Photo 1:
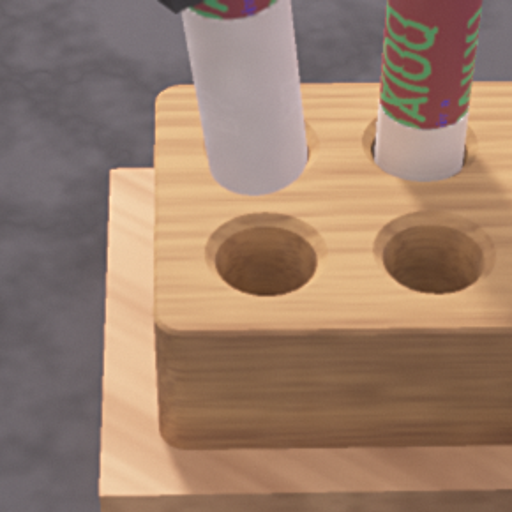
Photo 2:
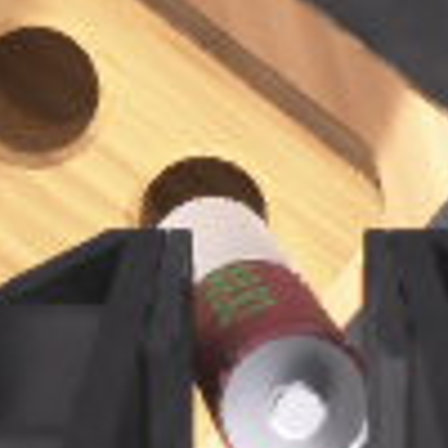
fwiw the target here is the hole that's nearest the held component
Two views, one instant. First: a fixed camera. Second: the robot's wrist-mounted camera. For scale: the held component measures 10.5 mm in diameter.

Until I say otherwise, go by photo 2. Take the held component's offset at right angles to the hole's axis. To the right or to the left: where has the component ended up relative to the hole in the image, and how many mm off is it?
To the right, 1 mm
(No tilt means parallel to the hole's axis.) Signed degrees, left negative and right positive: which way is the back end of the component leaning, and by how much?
+9°
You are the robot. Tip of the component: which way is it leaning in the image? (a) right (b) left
b
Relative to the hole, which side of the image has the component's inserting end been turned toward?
Left
